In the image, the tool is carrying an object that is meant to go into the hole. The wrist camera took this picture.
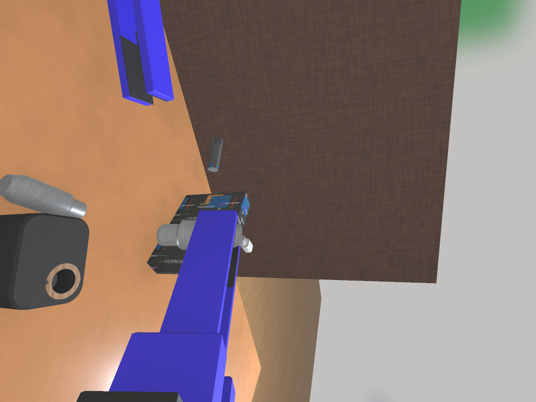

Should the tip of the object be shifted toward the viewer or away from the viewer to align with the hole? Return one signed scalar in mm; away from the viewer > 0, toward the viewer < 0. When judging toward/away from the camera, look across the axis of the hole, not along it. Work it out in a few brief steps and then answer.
Leading end at (159, 234), hole at (63, 281)
Gap along the axis ≈ 40.4 mm
Pushed straight in, it lands at (106, 235)
Its miss has a component of 36.0 px away from the viewer
Scale that way ≈ 1.54 px/mm
Offset = 36.0 / 1.54 = 23.4 mm
Answer: -23.4

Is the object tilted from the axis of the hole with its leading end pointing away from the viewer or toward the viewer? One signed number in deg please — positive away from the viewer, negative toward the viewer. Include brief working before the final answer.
If it were straight, the object would be seen about 51° from end-on
It's seen about 68° from end-on
Its tail end leans 68 - 51 = 17° away from the viewer, so its leading end points toward the viewer
Answer: -17

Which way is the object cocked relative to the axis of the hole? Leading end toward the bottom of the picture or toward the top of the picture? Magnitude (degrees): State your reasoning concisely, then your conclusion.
Leading end at (159, 234)
30 mm back along its center line: (209, 234)
If it were straight, that would be at (204, 234)
The difference has a component of 0.5 px toward the top of the picture
At about 1.75 px/mm, that's 0.5 / 1.75 = 0.3 mm
Its tail end leans asin(0.3 / 30) = 1° that way, so its leading end points toward the bottom of the picture
Answer: 1° down

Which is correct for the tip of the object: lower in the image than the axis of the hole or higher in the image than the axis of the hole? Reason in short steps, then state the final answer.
Leading end at (159, 234), hole at (63, 281)
Gap along the axis ≈ 40.4 mm
Pushed straight in, it lands at (106, 235)
Its miss has a component of 45.8 px toward the top of the picture
Scale that way ≈ 1.75 px/mm
Offset = 45.8 / 1.75 = 26.2 mm
Answer: Higher

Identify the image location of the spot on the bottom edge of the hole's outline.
(62, 293)

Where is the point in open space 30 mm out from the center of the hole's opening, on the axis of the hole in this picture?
(107, 283)

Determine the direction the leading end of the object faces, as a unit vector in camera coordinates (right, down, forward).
[-1.00, 0.00, 0.02]

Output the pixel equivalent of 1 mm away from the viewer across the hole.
1.8
